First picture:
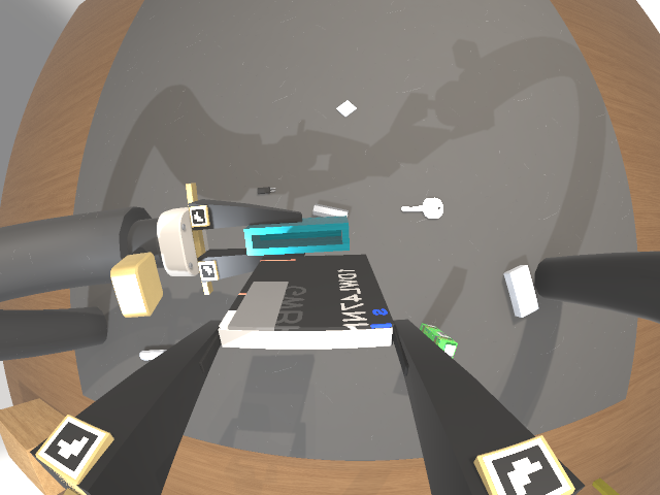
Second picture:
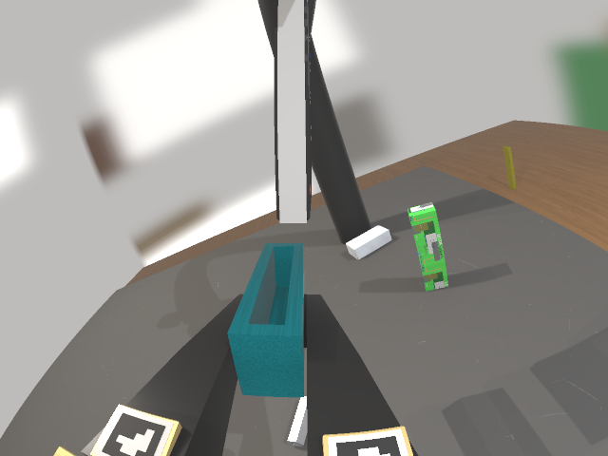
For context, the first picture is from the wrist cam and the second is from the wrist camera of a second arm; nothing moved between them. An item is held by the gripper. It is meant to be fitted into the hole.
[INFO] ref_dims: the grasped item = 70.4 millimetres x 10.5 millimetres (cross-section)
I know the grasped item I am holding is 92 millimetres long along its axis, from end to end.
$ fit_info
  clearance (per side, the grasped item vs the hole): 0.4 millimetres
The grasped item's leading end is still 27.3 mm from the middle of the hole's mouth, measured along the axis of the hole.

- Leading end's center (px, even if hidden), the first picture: (314, 262)
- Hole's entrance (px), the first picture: (296, 239)
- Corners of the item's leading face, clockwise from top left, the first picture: (264, 257), (364, 255), (364, 266), (265, 269)
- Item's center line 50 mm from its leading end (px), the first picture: (310, 294)
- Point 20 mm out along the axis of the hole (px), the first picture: (292, 247)
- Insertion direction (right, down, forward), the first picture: [-0.01, -0.27, 0.96]
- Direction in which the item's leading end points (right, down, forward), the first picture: [-0.02, -0.27, 0.96]
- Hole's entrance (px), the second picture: (277, 274)
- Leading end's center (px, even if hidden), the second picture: (299, 204)
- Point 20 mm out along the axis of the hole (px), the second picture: (275, 229)
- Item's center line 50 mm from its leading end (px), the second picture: (297, 92)
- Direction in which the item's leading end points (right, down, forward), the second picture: [0.01, 0.97, 0.24]
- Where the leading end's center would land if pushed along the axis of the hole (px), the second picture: (300, 260)
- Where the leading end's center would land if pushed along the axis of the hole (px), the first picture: (316, 250)

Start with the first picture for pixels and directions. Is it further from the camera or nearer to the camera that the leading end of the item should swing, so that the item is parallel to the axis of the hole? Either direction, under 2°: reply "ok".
ok

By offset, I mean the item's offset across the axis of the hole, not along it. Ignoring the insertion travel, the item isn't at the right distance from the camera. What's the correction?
Bring it closer to the camera.

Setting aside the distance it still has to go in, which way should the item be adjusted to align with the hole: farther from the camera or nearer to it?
Nearer

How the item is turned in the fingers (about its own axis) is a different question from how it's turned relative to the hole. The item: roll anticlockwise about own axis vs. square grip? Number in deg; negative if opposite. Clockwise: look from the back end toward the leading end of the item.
0.0

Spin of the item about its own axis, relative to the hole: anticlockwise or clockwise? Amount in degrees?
Clockwise, 1.9°

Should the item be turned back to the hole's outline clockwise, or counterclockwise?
counterclockwise

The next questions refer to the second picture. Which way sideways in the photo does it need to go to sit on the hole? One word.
left

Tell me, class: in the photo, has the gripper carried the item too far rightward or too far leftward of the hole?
It has carried it too far rightward.
